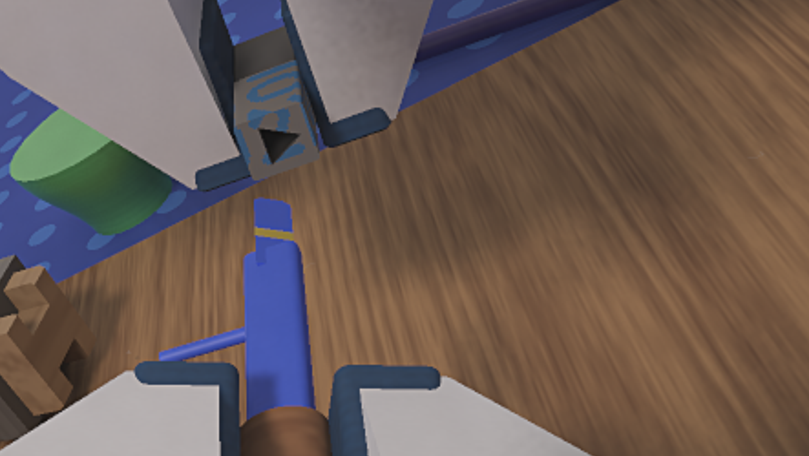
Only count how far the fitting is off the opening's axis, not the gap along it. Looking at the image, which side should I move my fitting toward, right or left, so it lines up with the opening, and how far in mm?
Right, 1.3 mm
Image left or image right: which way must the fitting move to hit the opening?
Image right
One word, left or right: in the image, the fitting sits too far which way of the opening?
left
